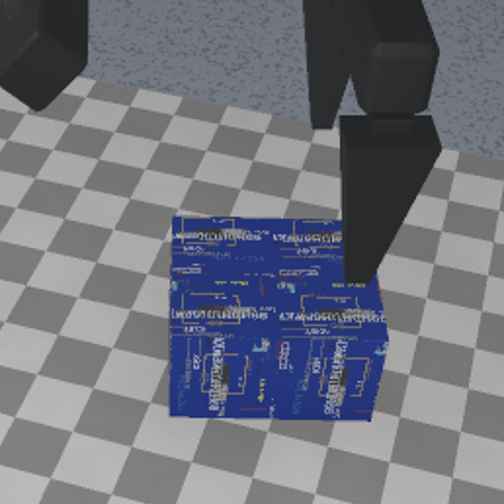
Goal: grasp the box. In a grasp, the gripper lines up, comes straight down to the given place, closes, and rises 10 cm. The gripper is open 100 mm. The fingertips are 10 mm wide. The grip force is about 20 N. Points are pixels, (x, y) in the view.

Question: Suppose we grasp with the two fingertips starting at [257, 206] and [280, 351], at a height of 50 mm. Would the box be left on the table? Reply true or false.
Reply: false
